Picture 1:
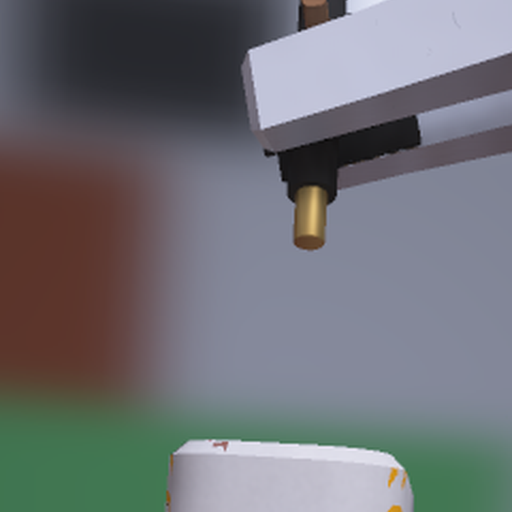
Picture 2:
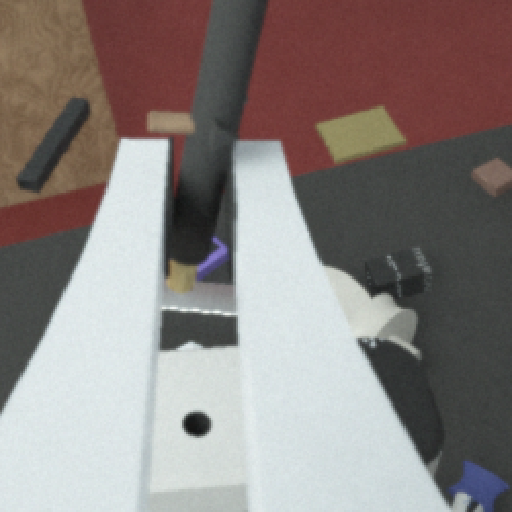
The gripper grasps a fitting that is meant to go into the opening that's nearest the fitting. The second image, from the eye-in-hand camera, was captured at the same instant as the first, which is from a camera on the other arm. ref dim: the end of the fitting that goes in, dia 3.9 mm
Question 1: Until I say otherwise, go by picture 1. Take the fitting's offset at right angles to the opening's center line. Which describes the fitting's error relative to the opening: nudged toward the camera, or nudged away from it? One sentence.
It's nudged toward the camera.
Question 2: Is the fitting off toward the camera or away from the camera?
toward the camera
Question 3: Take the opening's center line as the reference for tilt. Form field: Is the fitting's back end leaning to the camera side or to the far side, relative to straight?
The back end leans 8.8° to the far side.
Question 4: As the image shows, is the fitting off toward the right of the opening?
No
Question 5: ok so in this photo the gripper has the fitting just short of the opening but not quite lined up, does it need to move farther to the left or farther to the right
farther to the right
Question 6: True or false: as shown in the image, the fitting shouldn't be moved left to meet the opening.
True
